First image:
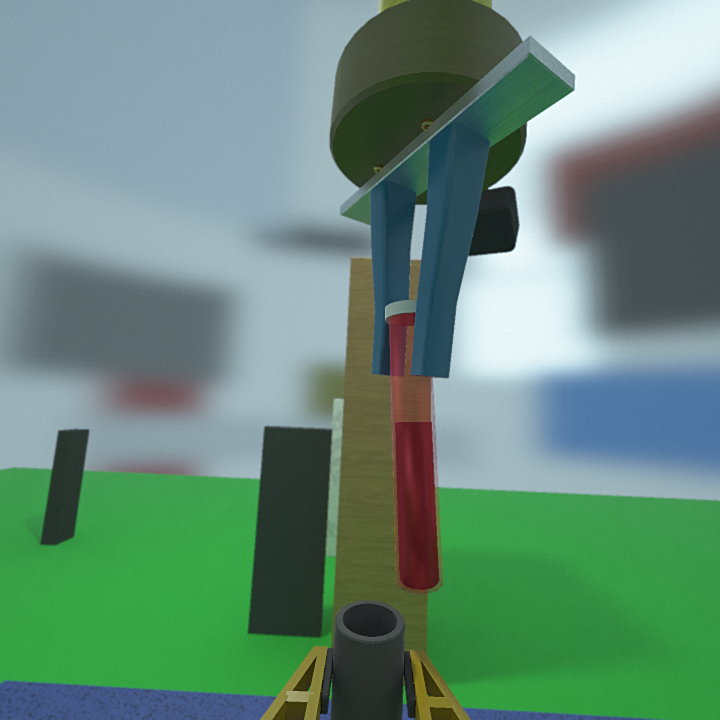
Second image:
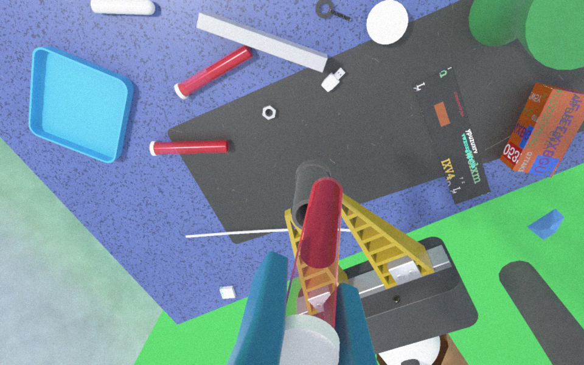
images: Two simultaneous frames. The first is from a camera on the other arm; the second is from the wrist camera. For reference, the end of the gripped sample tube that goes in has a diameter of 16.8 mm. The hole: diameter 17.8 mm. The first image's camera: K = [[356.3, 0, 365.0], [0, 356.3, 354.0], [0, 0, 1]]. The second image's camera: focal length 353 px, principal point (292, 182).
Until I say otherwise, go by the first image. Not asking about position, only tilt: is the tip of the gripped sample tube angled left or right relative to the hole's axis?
right

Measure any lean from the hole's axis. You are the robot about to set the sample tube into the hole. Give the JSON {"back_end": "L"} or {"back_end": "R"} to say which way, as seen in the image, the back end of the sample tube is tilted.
{"back_end": "L"}

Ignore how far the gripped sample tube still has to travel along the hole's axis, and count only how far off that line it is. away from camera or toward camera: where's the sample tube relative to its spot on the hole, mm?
away from camera, 14.6 mm

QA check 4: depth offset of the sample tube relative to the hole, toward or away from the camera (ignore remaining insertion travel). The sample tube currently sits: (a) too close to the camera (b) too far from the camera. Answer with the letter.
b

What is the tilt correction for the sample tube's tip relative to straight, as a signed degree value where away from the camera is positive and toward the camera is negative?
+3°

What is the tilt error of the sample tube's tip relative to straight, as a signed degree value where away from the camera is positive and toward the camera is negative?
-3°

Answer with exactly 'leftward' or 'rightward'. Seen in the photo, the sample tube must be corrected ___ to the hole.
leftward

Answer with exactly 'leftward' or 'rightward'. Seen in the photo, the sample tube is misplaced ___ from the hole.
rightward
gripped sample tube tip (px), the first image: (419, 584)
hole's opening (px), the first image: (369, 618)
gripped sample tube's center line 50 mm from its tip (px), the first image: (414, 441)
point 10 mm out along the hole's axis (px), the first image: (371, 585)
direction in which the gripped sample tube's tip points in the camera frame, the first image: [0.01, 0.98, -0.19]
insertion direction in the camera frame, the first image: [-0.04, 0.99, -0.13]
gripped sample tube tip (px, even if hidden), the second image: (327, 190)
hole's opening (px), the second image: (310, 216)
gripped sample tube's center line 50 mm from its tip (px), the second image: (319, 243)
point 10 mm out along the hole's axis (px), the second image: (310, 225)
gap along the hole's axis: 5.2 mm
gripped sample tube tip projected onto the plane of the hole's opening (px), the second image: (327, 186)
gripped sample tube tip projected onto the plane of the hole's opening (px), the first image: (419, 599)

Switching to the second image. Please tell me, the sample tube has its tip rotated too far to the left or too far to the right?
Too far to the right.

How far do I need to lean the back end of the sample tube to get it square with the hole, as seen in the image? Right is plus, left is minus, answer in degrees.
4°
